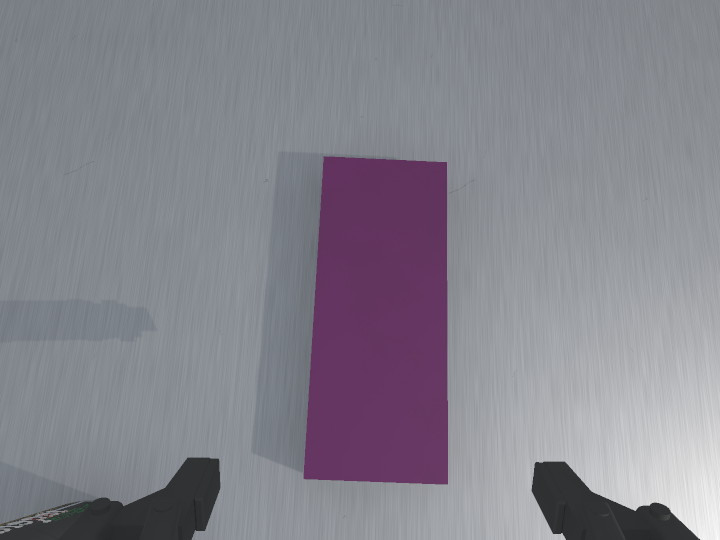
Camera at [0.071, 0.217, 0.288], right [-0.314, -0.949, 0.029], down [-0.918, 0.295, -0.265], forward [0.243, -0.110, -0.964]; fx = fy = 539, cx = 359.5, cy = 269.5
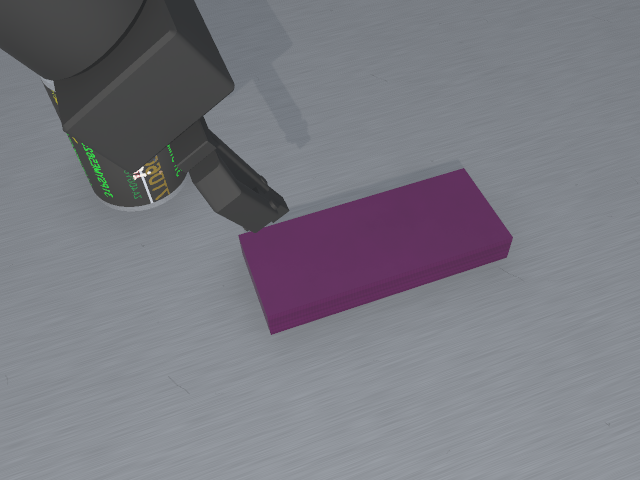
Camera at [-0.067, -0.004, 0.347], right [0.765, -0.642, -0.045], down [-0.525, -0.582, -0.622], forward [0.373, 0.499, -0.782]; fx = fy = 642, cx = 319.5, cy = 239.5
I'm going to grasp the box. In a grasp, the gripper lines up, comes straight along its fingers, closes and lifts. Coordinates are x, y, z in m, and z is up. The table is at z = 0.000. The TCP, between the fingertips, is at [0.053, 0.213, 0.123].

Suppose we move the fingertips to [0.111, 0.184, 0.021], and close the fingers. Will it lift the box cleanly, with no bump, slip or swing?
Yes

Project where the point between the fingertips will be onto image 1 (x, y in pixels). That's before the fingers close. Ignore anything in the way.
[382, 318]

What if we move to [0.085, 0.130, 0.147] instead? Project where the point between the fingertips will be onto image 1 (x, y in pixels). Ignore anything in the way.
[631, 267]

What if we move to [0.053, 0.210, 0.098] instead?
[380, 464]

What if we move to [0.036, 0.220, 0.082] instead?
[368, 518]

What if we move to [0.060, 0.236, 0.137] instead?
[290, 484]

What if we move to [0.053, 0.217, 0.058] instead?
[358, 461]

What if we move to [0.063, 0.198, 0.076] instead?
[400, 423]

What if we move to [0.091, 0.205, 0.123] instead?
[363, 340]

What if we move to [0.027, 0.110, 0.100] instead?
[687, 444]
